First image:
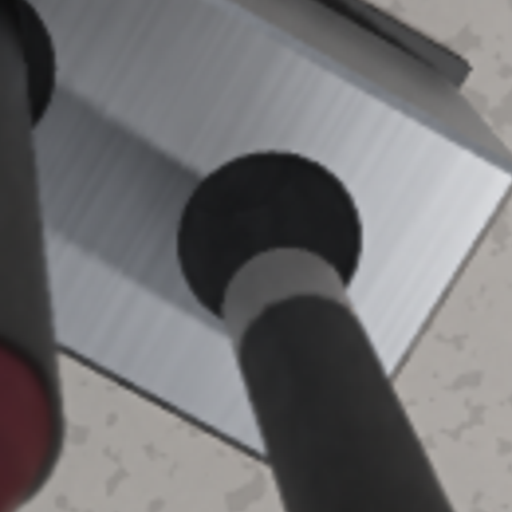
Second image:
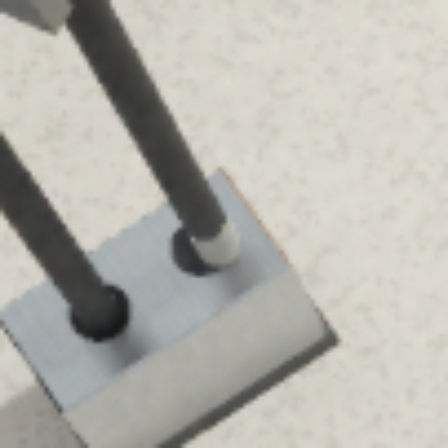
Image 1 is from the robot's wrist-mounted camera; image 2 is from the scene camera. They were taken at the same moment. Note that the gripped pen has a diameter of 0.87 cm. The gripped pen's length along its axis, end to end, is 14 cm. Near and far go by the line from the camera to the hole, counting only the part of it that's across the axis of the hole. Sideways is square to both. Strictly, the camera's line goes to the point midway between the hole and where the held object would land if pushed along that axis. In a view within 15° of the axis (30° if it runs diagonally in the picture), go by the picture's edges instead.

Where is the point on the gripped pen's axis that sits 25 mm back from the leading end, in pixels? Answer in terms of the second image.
[191, 196]
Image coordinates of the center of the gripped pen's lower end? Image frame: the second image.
[220, 248]
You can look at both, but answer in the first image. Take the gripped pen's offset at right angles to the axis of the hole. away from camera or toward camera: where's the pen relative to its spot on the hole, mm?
away from camera, 4 mm
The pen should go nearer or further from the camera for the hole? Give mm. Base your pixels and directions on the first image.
Nearer, 4 mm.
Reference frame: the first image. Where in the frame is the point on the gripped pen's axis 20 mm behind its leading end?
[316, 384]
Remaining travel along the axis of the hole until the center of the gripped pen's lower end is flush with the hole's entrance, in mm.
1 mm
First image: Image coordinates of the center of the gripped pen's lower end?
[283, 305]
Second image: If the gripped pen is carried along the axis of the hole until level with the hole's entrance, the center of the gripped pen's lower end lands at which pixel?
[221, 250]
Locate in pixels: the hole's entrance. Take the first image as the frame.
[269, 241]
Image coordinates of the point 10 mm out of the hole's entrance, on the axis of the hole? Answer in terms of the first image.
[284, 276]
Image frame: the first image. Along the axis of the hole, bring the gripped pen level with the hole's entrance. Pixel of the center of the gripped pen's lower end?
[281, 300]
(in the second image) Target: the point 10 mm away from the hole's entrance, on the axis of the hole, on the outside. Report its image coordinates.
[189, 226]
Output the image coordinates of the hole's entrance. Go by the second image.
[201, 246]
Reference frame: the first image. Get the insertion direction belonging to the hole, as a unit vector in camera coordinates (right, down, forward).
[-0.01, -0.29, 0.96]
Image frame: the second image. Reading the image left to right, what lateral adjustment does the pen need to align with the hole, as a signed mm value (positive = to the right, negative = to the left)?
-3 mm
